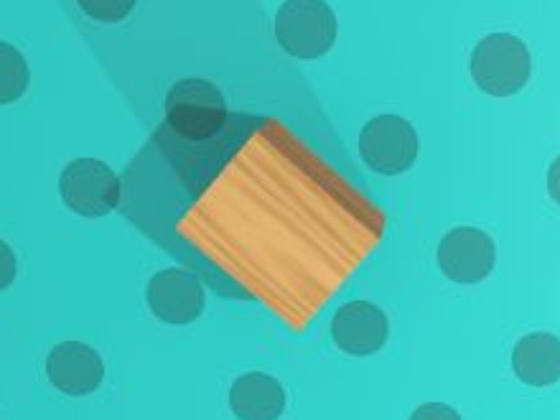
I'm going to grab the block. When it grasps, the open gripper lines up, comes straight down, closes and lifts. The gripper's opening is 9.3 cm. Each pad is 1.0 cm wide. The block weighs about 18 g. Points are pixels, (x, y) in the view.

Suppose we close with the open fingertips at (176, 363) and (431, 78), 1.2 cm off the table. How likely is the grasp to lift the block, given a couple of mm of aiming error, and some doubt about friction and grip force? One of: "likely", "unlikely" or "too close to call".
likely
